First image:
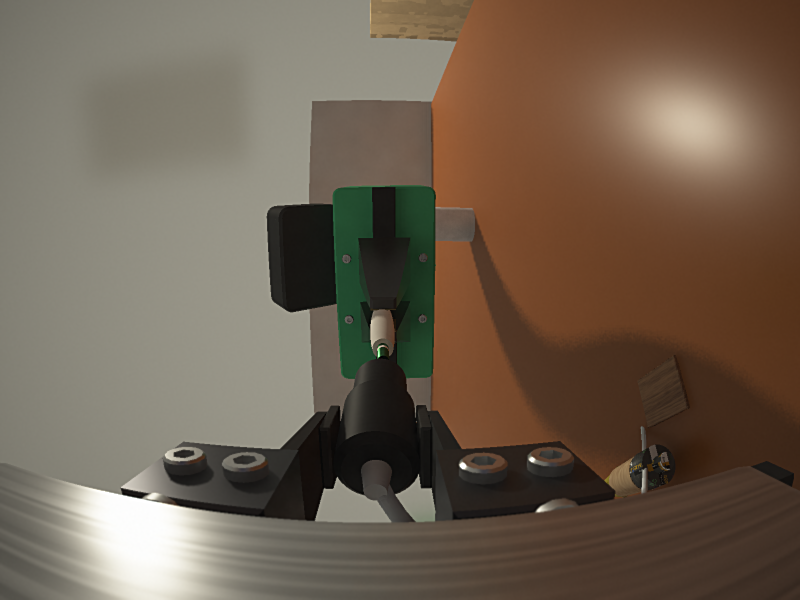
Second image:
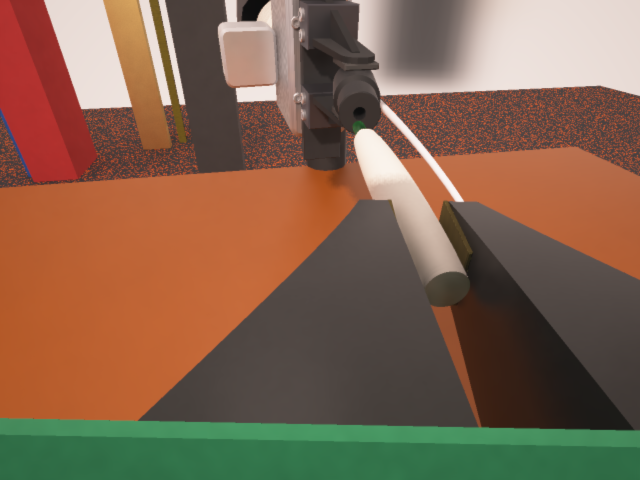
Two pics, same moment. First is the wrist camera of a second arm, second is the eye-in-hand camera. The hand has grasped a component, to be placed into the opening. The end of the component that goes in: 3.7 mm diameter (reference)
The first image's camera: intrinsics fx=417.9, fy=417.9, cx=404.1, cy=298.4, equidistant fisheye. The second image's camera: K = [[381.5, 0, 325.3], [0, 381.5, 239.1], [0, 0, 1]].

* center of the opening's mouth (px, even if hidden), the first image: (380, 381)
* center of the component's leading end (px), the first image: (383, 360)
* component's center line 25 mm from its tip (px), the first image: (382, 338)
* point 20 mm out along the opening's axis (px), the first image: (382, 351)
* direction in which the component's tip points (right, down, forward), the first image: [0.06, 0.17, -0.98]
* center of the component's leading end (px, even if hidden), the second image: (358, 126)
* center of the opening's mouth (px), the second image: (359, 113)
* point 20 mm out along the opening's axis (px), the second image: (364, 136)
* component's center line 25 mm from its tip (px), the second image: (375, 158)
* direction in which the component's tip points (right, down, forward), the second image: [-0.10, -0.56, 0.82]
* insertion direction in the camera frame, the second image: [0.01, -0.58, 0.81]
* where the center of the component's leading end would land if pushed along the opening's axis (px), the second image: (356, 115)
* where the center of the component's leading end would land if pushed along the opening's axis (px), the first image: (382, 377)
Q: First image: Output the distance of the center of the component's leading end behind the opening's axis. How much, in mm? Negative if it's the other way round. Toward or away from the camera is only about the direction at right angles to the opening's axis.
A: -1
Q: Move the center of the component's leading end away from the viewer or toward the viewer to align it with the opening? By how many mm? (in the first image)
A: 1 mm away
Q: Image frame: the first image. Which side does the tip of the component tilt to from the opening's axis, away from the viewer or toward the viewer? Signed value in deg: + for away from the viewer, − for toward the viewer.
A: -6
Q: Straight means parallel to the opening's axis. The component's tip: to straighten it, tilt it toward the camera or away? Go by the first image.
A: Away, by 6°.
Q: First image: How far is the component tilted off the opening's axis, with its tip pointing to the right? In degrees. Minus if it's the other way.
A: 1
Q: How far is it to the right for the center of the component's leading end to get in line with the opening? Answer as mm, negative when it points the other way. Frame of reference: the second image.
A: 1
